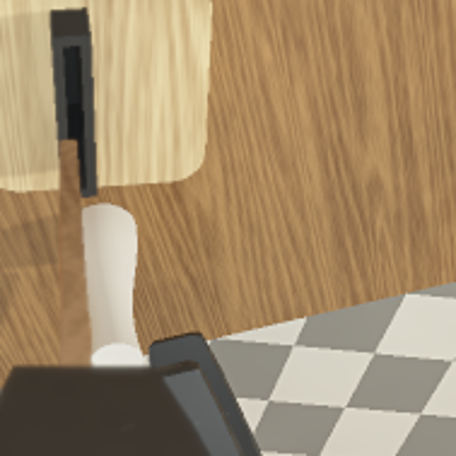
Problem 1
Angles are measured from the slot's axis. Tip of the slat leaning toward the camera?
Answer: No
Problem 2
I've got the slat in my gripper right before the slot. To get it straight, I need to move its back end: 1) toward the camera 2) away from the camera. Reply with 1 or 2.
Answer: 2
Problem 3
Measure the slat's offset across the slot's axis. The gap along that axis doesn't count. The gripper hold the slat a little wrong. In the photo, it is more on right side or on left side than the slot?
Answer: Left side
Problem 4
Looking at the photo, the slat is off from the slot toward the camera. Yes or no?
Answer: No
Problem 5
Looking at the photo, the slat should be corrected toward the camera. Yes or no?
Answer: Yes
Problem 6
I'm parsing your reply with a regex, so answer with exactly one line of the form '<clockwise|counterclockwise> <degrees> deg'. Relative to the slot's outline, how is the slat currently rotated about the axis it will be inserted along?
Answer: clockwise 3 deg
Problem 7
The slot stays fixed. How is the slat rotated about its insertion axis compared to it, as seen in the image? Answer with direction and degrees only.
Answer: clockwise 3 degrees
